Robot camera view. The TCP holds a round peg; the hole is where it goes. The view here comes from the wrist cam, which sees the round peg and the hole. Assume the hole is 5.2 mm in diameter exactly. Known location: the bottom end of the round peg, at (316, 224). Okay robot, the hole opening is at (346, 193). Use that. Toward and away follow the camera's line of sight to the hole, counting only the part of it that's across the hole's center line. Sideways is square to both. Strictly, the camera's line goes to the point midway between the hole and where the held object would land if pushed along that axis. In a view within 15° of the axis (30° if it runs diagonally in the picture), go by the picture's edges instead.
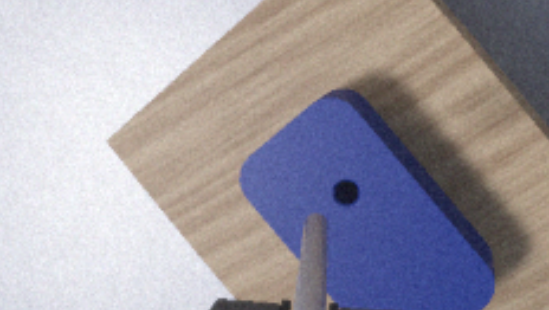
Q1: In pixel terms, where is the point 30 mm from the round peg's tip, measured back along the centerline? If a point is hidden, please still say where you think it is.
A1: (311, 287)
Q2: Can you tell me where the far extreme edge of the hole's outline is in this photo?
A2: (339, 203)
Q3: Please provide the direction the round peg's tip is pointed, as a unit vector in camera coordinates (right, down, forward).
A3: [0.05, -0.04, 1.00]
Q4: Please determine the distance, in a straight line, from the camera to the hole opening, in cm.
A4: 18.0 cm
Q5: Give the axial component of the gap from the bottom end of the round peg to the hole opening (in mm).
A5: 37.5 mm
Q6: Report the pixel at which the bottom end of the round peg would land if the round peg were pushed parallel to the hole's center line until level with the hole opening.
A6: (347, 177)
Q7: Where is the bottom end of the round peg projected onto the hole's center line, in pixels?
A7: (314, 244)
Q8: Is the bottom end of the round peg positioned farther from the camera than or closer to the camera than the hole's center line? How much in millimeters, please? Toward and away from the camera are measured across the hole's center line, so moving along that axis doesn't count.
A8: Closer, 3.0 mm
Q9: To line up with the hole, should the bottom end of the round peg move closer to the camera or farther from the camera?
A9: Farther
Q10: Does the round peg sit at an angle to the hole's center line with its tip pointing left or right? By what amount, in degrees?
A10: Left, 8 degrees
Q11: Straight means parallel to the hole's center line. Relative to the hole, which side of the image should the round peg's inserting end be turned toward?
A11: Right
